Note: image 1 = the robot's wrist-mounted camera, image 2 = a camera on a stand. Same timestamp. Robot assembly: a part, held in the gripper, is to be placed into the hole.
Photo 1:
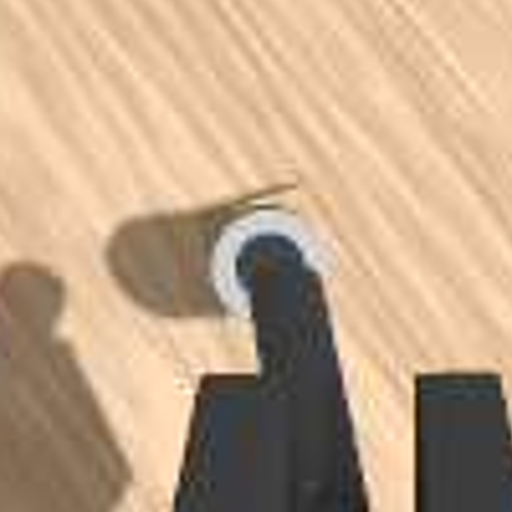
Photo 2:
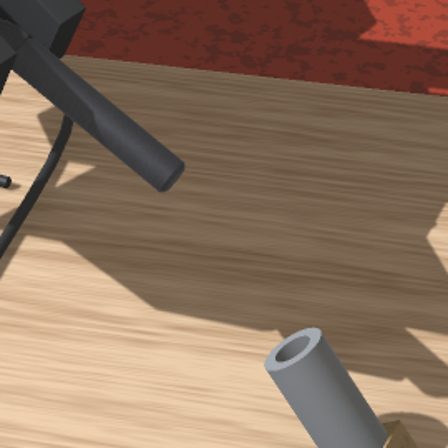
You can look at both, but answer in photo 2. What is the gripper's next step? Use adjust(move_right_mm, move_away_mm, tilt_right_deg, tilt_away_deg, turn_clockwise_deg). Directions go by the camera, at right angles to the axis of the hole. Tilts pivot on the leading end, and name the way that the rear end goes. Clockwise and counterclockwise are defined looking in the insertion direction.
adjust(0.8, 0.4, 17, -20, 0)

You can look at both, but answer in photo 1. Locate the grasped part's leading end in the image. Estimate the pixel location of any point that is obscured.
[285, 290]

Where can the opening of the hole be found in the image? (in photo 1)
[269, 267]

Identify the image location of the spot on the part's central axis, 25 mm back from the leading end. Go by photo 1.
[317, 464]

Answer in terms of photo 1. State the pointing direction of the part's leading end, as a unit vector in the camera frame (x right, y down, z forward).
[-0.12, -0.51, 0.85]

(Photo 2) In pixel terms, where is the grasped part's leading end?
[175, 179]

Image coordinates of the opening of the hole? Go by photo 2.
[292, 348]

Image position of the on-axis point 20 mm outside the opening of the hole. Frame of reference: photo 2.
[225, 247]

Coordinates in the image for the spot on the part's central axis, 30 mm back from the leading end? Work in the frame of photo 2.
[27, 58]

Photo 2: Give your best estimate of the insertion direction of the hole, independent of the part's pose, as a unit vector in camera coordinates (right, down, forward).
[0.53, 0.82, 0.20]

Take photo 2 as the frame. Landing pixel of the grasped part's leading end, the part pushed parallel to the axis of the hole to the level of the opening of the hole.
[289, 352]

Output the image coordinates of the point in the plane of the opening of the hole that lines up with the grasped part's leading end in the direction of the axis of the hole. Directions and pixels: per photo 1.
[279, 268]
